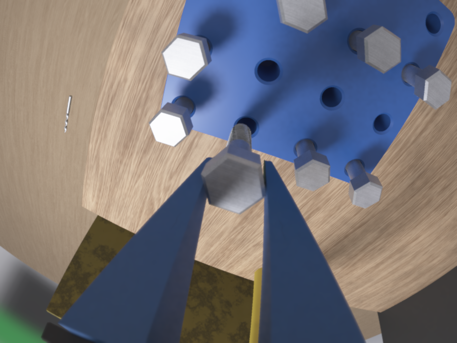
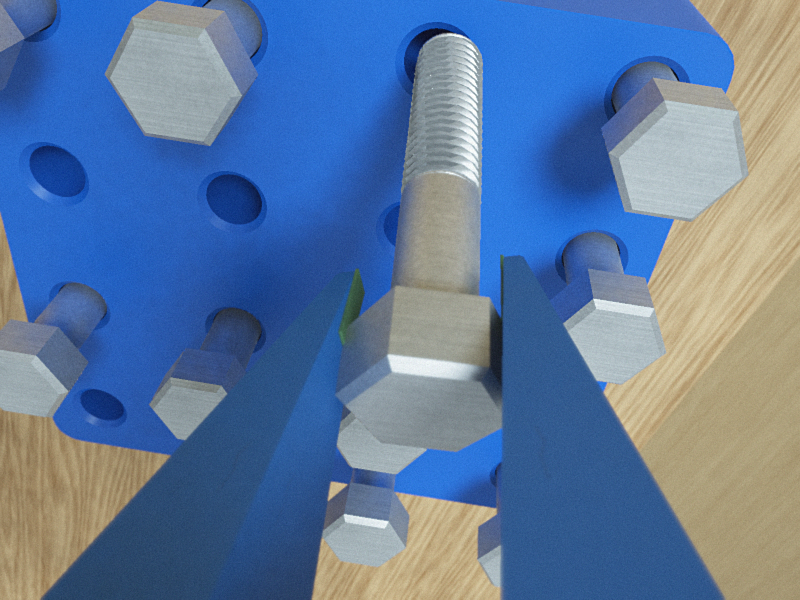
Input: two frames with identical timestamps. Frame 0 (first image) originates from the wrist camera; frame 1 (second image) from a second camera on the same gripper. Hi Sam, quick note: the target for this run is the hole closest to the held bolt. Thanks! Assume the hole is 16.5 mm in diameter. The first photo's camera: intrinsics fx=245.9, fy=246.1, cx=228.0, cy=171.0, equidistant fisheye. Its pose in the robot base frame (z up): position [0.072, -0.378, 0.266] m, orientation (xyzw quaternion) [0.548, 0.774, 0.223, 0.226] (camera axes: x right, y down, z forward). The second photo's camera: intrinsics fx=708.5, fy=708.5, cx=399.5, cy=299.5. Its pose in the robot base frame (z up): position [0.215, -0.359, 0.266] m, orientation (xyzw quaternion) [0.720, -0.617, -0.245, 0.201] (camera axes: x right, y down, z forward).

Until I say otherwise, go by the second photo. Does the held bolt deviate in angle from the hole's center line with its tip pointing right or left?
left

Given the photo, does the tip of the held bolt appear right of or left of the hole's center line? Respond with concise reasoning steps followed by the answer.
Tip at (449, 61), hole at (436, 64)
Gap along the axis ≈ 5.8 mm
Pushed straight in, it lands at (450, 54)
Its miss has a component of 12.2 px right
Scale that way ≈ 4.07 px/mm
Offset = 12.2 / 4.07 = 3.0 mm
=> right

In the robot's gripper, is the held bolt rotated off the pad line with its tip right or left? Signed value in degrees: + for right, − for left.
1

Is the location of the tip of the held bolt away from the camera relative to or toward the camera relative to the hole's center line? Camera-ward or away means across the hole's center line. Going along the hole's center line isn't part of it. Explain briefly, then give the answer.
The second photo: tip at (449, 61), hole at (436, 64)
The first photo: tip at (240, 133), hole at (246, 127)
Let g be the gap along the axis, d the offset away from the second photo's camera, and s the offset to the right in the second photo
s ≈ 3.0 mm
In the second photo it looks -1.3 mm out along the axis: 0.32 g + 0.95 d - 0.02 s = -1.3
In the first photo it looks 4.6 mm out along the axis: 0.44 g - 0.86 d - 0.24 s = 4.6
Solving: g = 5.8 mm, d = -3.2 mm
=> toward

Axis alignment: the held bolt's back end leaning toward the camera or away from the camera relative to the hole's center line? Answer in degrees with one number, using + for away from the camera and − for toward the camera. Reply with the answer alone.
14

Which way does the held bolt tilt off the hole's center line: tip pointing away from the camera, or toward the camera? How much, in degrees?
14 degrees toward
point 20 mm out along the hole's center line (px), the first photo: (245, 140)
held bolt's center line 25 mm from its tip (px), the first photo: (239, 141)
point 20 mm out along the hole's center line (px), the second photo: (430, 94)
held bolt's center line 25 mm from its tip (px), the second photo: (445, 127)
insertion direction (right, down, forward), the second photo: [0.11, -0.59, 0.80]
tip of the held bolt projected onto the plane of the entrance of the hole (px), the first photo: (241, 129)
